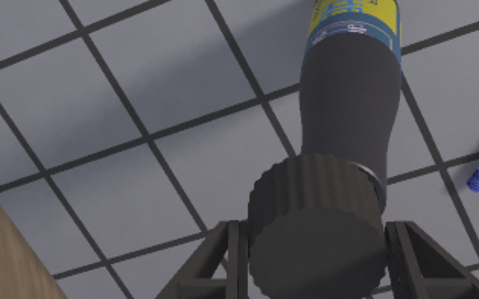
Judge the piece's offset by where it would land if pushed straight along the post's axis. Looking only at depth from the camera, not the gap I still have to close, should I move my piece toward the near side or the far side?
Toward the far side.
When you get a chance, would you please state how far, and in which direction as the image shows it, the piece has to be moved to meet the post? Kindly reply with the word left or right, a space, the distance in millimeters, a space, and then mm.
right 5.1 mm
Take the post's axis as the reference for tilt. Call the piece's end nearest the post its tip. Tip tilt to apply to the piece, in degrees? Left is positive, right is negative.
-9°
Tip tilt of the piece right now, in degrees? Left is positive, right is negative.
+9°
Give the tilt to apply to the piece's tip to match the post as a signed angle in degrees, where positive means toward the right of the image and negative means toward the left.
+9°
